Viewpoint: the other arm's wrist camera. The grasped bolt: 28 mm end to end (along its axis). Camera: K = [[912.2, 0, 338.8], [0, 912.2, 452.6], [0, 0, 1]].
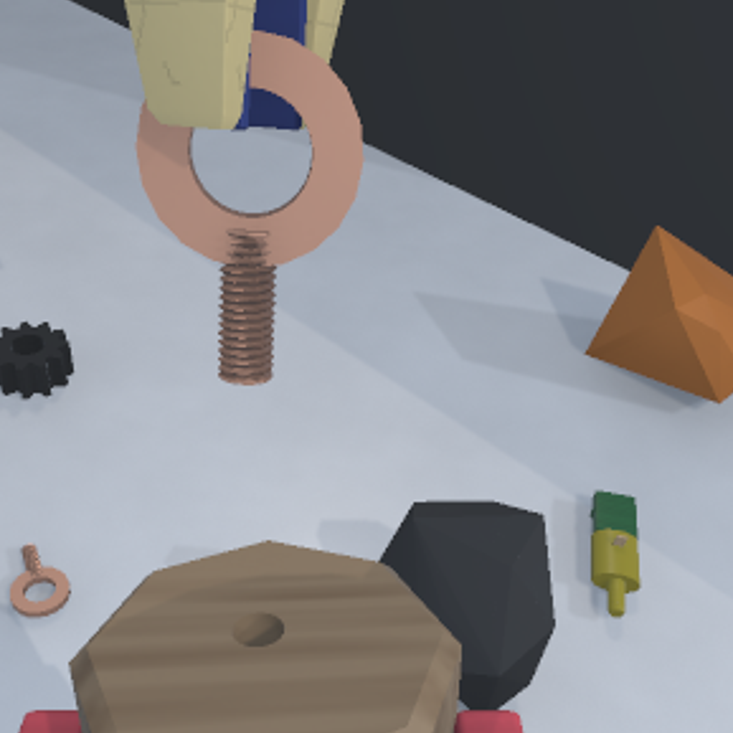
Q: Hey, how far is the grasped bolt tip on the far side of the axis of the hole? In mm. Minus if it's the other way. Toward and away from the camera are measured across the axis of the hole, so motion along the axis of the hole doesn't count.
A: 4

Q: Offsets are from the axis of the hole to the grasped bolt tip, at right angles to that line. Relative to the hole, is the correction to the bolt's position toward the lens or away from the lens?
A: Toward the lens
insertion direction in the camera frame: [0.01, 0.88, 0.48]
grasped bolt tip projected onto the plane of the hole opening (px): (259, 604)

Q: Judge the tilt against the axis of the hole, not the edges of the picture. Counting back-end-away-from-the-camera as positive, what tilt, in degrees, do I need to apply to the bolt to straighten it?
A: -6.2 degrees
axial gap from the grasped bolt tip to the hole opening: 25 mm
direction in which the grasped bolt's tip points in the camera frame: [-0.06, 0.93, 0.37]

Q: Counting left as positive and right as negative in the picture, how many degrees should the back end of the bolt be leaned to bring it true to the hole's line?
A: 4.8°
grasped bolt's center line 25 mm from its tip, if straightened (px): (227, 78)
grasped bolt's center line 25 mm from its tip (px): (253, 77)
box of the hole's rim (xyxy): [231, 612, 284, 647]
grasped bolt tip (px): (245, 377)
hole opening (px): (258, 629)
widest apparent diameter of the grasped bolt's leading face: 53 px
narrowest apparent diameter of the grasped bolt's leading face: 16 px
